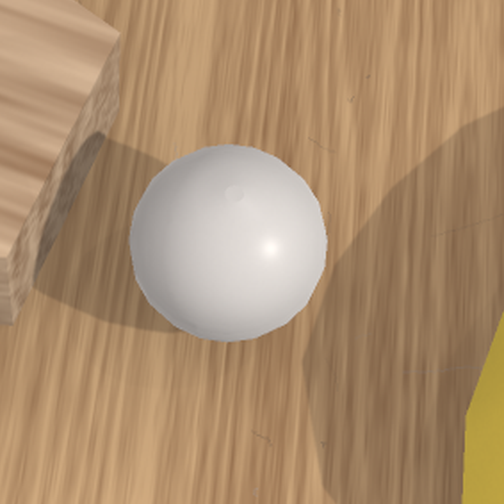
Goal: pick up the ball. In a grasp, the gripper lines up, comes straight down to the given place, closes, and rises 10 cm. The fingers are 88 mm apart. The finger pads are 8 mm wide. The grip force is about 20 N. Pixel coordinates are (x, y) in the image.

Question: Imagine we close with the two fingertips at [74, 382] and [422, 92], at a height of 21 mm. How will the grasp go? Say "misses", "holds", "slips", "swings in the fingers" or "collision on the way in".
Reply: holds
